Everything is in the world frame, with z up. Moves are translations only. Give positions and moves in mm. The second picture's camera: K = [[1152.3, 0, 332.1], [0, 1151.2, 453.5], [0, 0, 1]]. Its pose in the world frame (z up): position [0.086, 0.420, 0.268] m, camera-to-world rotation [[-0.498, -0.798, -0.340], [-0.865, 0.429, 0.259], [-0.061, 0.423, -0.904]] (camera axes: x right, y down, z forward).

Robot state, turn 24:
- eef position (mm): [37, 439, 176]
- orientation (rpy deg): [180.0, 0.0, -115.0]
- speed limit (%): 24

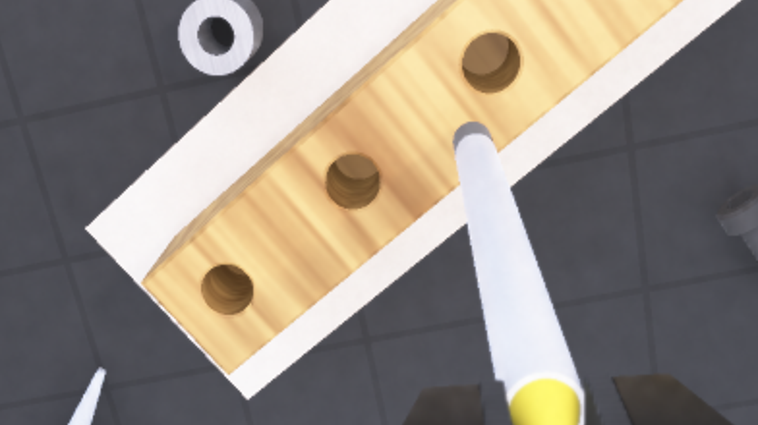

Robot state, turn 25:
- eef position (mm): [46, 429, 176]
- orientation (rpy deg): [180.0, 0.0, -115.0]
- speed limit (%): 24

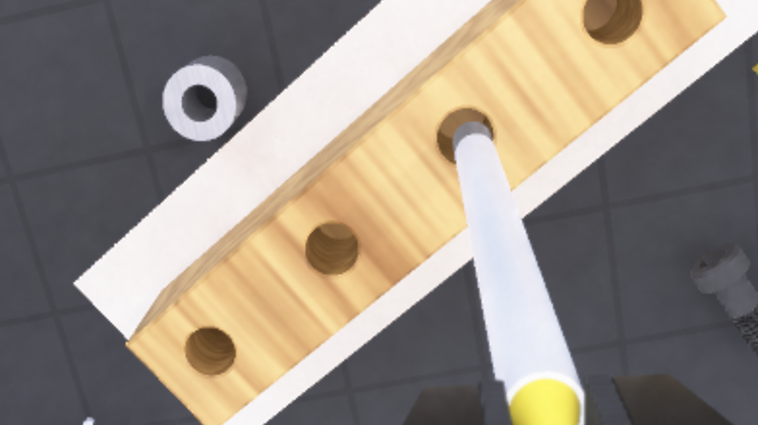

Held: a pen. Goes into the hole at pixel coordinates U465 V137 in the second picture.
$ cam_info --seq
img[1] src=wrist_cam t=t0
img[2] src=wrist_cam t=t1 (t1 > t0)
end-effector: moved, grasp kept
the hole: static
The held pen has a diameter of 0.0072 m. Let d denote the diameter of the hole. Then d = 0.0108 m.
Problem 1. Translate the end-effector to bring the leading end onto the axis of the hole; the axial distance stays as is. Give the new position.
[46, 430, 176]
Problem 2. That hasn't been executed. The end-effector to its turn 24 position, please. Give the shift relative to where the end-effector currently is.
[-9, 10, 0]
